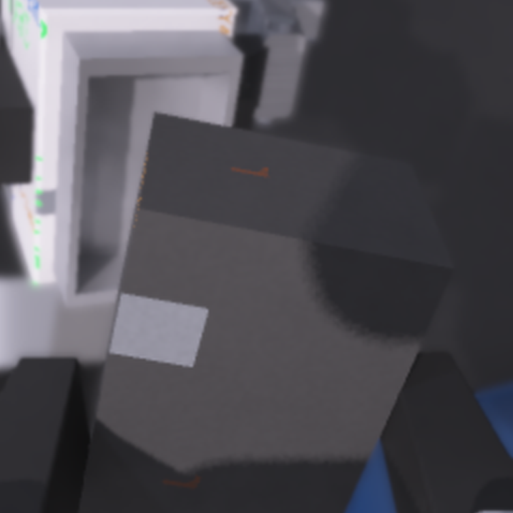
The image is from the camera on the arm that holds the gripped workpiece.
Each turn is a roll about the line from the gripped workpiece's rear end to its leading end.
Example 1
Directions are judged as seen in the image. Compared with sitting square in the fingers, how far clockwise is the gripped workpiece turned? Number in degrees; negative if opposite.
14
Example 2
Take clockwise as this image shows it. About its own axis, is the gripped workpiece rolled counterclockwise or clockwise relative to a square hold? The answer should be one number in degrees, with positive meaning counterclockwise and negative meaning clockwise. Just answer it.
-14
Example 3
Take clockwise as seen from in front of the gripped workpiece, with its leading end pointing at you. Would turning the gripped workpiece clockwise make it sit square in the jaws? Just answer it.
yes
